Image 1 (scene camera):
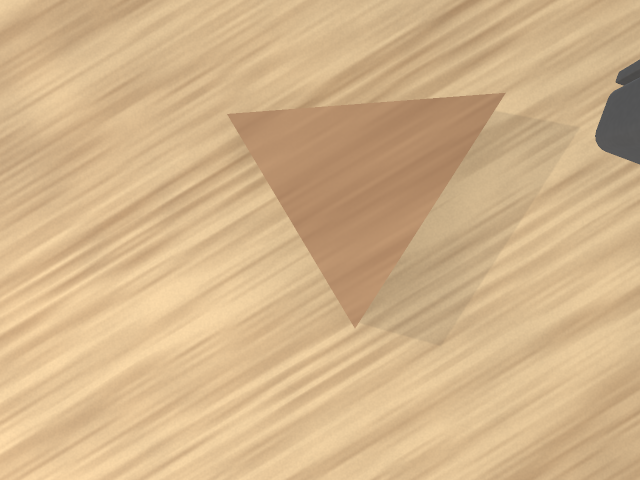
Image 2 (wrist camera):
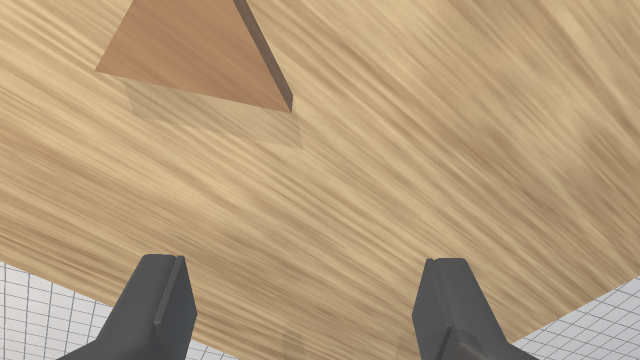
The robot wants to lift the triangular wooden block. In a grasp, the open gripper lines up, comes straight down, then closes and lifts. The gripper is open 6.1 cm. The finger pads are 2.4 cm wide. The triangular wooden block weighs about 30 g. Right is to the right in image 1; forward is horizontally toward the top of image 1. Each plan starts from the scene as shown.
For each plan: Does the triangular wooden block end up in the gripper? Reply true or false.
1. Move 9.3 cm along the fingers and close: false
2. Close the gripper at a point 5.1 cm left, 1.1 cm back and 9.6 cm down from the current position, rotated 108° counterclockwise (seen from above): false
